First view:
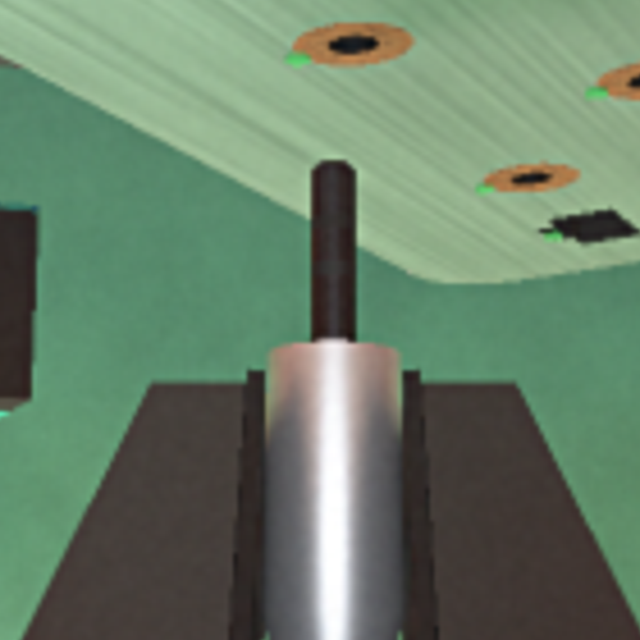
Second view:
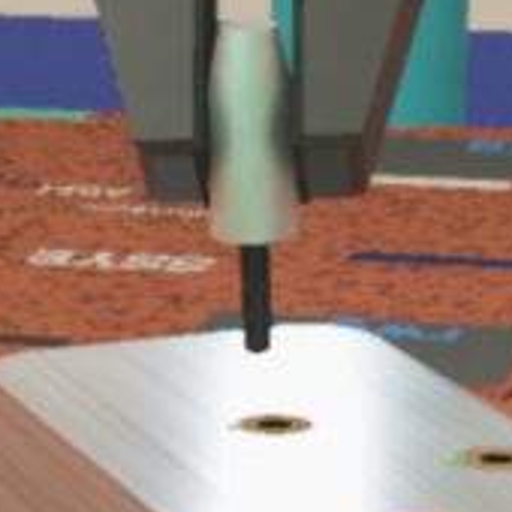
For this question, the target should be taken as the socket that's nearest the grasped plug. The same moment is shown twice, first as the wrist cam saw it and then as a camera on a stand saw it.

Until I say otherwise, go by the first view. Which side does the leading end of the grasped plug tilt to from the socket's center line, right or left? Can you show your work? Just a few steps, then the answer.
Leading end at [333, 163]
30 mm back along its center line: [333, 601]
If it were straight, that would be at [354, 600]
The difference has a component of 20.5 px left
At about 14.73 px/mm, that's 20.5 / 14.73 = 1.4 mm
Its rear end leans asin(1.4 / 30) = 3° that way, so its leading end points right
Answer: right
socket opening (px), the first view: [353, 44]
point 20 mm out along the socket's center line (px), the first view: [367, 305]
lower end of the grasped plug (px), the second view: [257, 352]
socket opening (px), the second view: [274, 424]
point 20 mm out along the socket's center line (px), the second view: [277, 256]
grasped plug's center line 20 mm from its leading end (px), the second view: [252, 181]
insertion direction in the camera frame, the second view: [0.03, 0.93, 0.36]
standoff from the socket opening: 9.0 mm
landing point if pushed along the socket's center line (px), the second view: [256, 427]
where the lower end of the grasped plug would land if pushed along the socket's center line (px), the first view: [328, 51]
